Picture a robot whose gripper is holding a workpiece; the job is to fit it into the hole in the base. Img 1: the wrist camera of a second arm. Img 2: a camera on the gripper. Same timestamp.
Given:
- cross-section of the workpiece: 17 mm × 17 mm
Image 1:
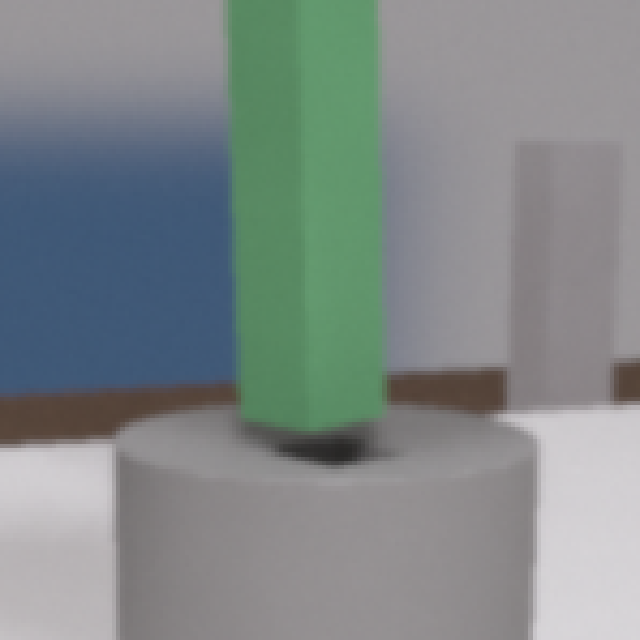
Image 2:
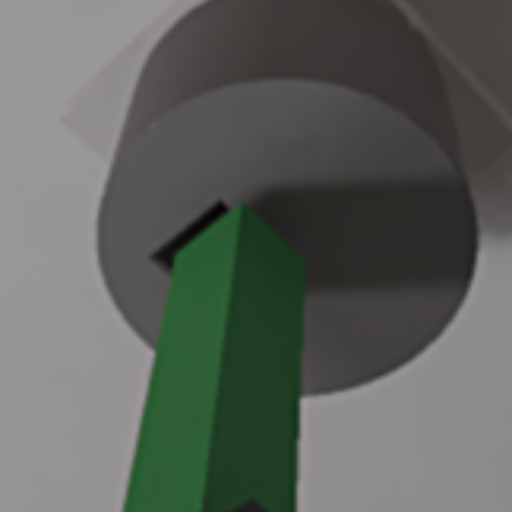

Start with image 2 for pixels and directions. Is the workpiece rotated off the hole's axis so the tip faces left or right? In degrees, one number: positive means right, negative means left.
1
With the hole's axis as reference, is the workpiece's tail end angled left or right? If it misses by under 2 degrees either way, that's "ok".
ok
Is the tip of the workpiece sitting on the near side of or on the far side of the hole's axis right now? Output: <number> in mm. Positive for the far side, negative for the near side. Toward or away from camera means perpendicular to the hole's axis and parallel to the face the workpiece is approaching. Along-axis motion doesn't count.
-4.4
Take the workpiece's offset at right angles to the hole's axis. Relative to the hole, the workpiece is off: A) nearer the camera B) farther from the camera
A
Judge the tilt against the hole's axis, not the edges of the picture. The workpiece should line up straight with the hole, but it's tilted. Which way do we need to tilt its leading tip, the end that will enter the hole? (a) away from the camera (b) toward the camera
b
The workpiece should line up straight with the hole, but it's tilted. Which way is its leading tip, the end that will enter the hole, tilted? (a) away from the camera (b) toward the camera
a
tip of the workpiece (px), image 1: (312, 417)
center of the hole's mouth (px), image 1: (336, 450)
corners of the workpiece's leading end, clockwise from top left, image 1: (240, 418), (315, 404), (384, 416), (309, 431)
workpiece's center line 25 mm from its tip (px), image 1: (308, 268)
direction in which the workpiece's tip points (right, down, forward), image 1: [0.03, 0.97, 0.23]
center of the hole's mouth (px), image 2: (220, 260)
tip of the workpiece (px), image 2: (240, 257)
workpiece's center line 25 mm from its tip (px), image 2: (230, 337)
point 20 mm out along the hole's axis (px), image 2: (213, 324)
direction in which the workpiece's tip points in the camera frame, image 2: [0.02, -0.47, 0.88]
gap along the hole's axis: 4.8 mm
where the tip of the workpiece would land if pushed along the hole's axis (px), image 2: (242, 243)
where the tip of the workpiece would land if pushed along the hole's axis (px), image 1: (312, 445)
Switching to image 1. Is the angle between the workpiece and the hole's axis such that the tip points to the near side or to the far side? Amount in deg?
1 degree to the far side
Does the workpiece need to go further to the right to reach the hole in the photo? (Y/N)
Y
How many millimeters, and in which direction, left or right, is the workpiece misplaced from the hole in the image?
4.0 mm, left
